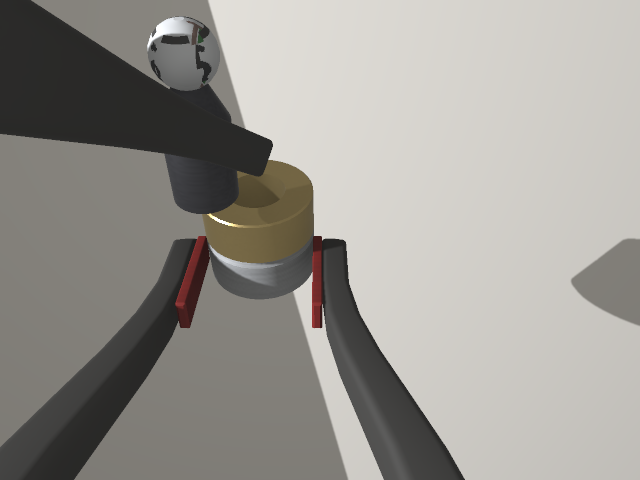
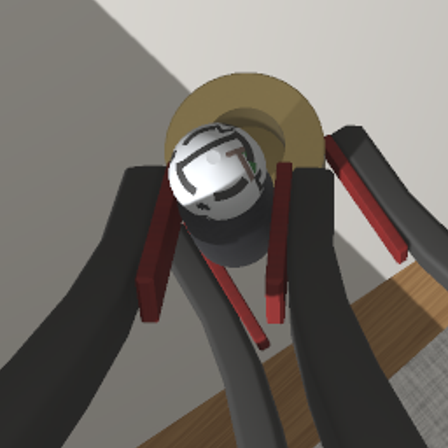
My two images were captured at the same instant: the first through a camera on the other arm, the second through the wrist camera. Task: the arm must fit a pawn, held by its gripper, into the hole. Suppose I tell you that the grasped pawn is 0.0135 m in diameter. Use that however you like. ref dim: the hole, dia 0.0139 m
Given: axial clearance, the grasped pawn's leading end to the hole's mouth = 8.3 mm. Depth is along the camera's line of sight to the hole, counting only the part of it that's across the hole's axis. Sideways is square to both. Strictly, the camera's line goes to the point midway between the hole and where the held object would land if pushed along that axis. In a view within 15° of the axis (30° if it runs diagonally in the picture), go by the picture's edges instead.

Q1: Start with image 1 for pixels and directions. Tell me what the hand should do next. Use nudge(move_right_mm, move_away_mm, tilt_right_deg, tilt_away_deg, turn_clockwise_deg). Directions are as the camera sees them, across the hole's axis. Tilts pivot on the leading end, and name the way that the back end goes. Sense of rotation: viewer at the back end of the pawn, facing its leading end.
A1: nudge(11.0, 11.1, -1, 1, 0)
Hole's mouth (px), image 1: [256, 190]
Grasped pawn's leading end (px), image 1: [207, 195]
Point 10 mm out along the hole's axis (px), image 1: [252, 154]
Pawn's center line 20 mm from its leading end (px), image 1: [193, 109]
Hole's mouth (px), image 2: [244, 146]
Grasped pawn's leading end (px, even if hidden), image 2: [235, 225]
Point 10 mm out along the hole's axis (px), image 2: [238, 127]
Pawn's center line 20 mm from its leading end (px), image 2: [224, 192]
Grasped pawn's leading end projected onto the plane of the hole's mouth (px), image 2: [240, 236]
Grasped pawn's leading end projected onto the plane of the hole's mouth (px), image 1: [212, 225]
